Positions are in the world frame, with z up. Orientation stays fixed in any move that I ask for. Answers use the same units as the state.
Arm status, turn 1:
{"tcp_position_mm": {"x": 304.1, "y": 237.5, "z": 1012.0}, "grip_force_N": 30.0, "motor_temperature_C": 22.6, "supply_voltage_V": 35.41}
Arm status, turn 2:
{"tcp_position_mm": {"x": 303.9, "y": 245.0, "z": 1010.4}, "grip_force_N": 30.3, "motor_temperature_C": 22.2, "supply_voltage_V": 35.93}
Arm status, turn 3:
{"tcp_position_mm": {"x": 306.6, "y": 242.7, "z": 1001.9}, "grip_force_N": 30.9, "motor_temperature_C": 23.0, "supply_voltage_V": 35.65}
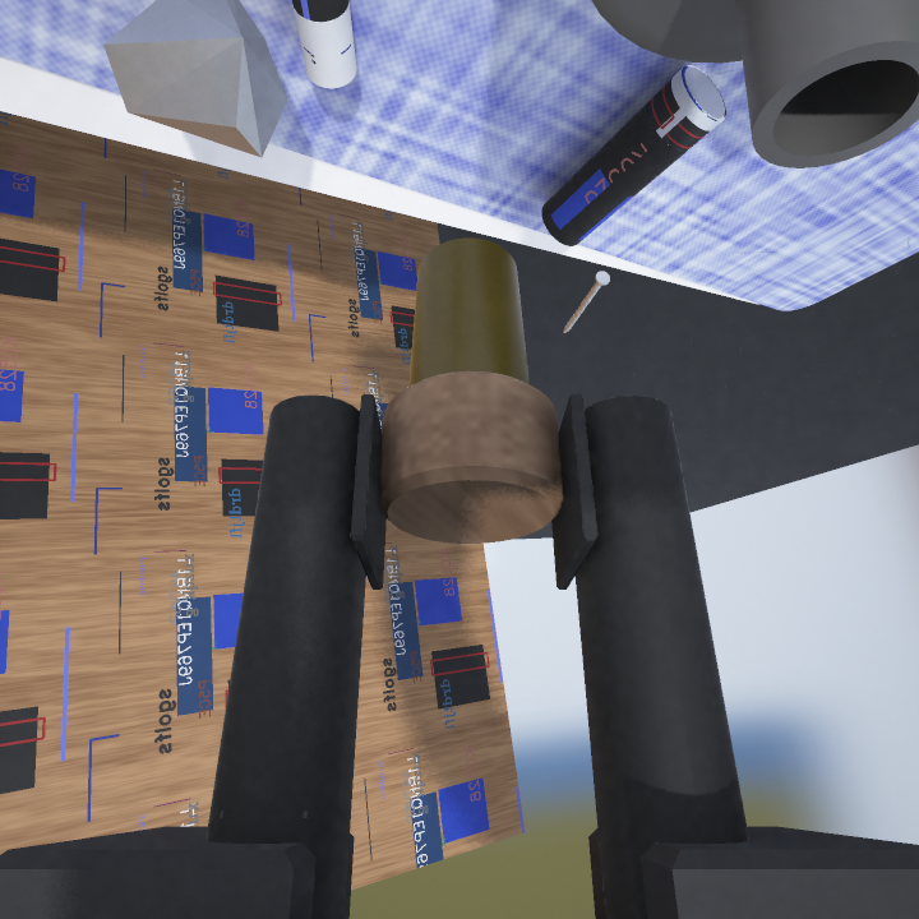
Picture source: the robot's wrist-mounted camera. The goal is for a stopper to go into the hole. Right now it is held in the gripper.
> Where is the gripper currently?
{"x": 306.6, "y": 242.7, "z": 1001.9}
